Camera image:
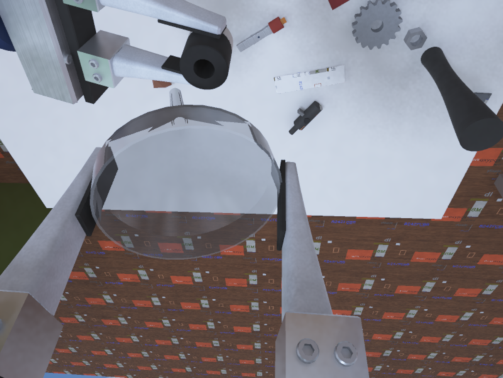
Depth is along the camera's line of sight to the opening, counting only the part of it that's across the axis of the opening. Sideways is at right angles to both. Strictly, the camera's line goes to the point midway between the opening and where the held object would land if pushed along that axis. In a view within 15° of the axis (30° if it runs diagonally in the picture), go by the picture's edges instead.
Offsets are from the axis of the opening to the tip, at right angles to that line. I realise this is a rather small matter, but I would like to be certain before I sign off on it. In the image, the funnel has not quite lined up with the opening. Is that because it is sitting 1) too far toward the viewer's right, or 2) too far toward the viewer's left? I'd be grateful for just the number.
2
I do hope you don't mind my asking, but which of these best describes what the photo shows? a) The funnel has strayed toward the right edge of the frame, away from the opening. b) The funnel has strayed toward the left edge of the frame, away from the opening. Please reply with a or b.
b
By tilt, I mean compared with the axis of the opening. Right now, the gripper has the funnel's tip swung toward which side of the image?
Left
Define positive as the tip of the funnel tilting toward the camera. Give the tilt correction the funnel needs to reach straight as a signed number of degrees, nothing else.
10
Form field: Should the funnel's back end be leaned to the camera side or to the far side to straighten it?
The back end should be leaned 10° to the far side.
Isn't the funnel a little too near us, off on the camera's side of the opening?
No
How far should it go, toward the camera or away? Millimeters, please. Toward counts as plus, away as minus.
+9.8 mm
